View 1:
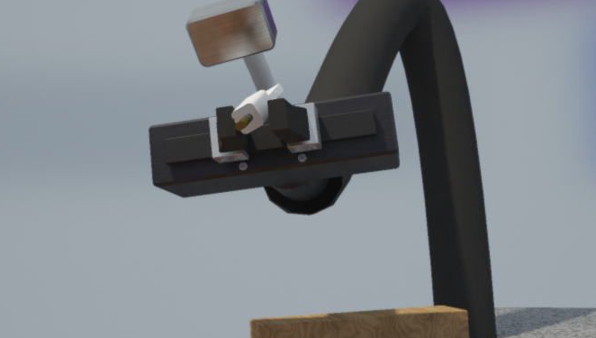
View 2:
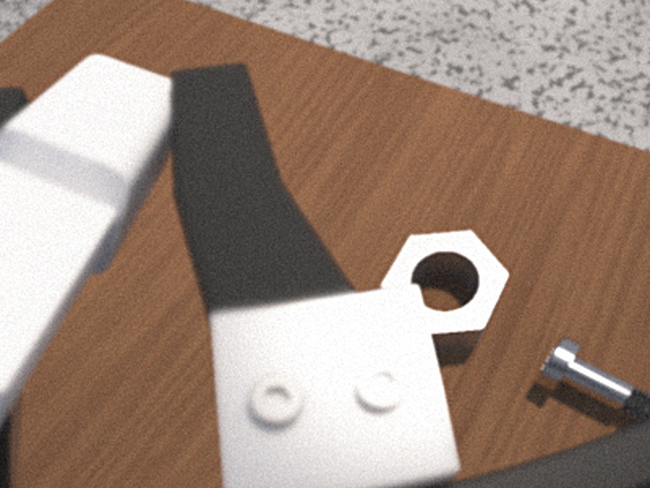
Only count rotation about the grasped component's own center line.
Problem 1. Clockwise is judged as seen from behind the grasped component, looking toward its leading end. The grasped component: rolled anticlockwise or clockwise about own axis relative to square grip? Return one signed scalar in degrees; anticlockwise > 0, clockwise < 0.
-23
